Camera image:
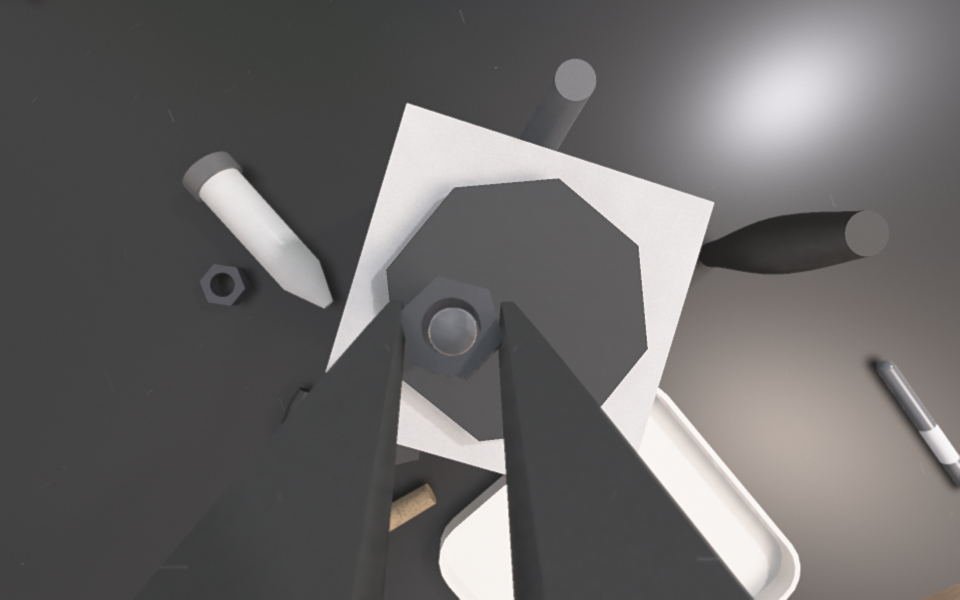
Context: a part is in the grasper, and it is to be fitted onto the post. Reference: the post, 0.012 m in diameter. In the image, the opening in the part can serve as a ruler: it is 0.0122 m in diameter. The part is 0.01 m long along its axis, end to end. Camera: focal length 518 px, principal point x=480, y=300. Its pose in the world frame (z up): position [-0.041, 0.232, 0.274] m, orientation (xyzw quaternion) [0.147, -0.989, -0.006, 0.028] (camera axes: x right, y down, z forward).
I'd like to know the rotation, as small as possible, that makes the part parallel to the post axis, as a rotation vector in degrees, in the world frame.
[-13, -6, 0]

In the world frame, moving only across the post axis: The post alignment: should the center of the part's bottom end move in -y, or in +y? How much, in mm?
-y, 0.1 mm

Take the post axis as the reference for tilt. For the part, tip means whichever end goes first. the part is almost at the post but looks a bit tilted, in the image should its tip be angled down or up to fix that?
its tip should be angled up.

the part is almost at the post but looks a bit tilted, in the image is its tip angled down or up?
its tip is angled down.

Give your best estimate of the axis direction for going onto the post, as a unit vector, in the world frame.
[0.00, 0.00, -1.00]

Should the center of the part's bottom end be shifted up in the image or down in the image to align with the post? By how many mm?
up, 0.1 mm

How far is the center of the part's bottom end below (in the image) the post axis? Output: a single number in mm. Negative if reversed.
+0.1

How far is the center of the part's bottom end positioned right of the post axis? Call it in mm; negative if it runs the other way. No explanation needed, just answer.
0.0

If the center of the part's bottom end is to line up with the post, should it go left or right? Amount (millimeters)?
0.0 mm

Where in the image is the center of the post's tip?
x=452, y=331

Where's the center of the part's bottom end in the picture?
x=452, y=334

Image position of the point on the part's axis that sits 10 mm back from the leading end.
x=451, y=326

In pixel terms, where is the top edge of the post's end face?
x=452, y=307

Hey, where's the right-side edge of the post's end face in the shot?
x=476, y=331

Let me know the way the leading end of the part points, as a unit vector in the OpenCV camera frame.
[-0.02, 0.23, 0.97]

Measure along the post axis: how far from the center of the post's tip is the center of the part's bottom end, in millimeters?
Hard to tell when looking along the axis: about 0 to 11 mm. A look from the side would help.

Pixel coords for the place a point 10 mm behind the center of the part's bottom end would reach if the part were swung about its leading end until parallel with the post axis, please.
x=452, y=338

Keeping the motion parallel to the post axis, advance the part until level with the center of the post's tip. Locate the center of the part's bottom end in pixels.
x=452, y=331
